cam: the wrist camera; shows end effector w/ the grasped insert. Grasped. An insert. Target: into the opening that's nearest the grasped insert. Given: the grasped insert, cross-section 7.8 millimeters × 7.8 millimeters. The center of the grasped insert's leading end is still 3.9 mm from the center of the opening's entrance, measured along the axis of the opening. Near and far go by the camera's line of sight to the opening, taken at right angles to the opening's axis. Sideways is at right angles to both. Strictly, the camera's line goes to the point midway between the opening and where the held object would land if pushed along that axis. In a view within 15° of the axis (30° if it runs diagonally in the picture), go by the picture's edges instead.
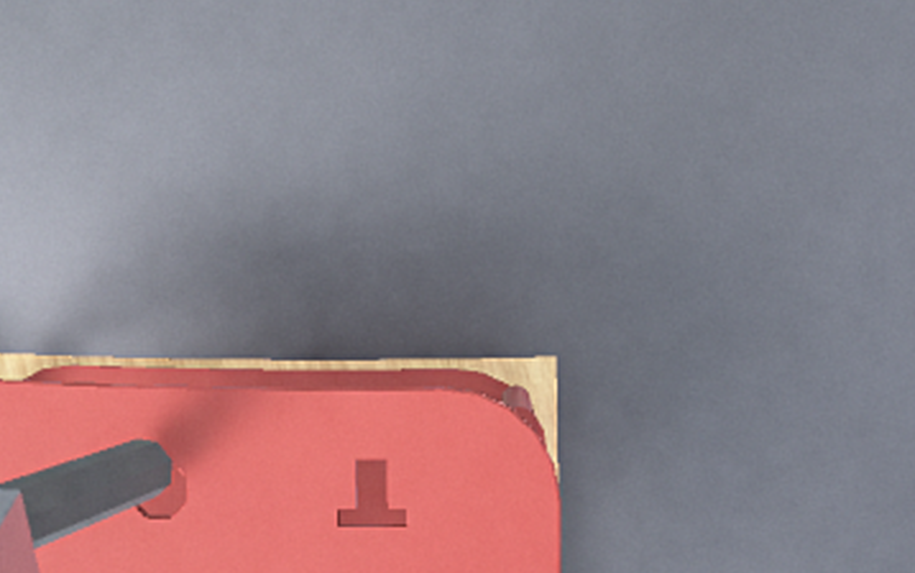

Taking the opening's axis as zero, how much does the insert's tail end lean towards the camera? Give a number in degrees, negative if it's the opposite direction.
-12
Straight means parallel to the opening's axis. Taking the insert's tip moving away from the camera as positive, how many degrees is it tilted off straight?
-12°
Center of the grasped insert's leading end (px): (146, 467)
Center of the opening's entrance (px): (156, 488)
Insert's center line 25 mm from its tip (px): (48, 505)
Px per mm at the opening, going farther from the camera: 6.6
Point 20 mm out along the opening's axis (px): (111, 511)
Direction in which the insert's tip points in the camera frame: [0.25, 0.10, 0.96]
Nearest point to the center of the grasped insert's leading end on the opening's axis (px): (148, 492)
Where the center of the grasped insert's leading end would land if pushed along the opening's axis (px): (154, 463)
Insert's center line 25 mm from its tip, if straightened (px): (85, 495)
